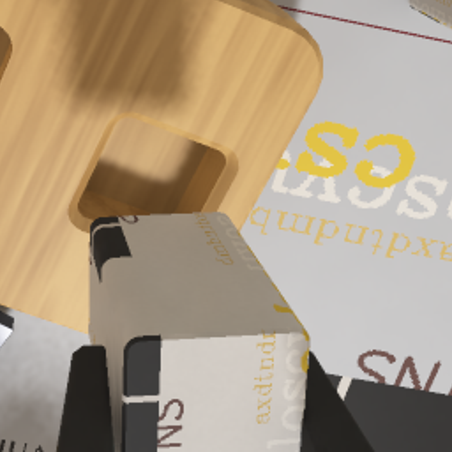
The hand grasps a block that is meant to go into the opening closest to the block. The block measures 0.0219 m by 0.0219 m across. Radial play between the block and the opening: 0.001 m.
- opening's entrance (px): [152, 189]
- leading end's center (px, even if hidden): [158, 277]
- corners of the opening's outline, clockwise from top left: [121, 117], [233, 159], [181, 257], [73, 218]
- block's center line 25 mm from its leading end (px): [205, 394]
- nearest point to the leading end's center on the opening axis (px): [179, 287]
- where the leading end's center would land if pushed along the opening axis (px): [135, 180]
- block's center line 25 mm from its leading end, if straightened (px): [188, 408]

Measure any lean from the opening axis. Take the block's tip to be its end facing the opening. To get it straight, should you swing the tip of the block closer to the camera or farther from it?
closer

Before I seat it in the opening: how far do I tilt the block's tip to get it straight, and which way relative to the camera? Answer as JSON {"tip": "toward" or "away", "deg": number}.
{"tip": "toward", "deg": 3}

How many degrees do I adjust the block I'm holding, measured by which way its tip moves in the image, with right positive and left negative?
6°

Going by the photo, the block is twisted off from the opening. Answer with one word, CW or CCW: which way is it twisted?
CCW

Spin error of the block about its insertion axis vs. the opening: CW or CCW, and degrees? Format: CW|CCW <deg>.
CCW 22

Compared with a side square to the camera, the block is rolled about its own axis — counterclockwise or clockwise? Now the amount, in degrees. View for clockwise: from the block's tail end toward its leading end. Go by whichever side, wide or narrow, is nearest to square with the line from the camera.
clockwise, 22 deg

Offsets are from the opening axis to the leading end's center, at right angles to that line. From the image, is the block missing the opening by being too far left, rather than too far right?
Yes

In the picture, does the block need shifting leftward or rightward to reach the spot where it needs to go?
It needs shifting rightward.

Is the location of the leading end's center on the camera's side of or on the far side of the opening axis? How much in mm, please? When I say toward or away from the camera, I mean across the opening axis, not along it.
camera's side, 2.8 mm
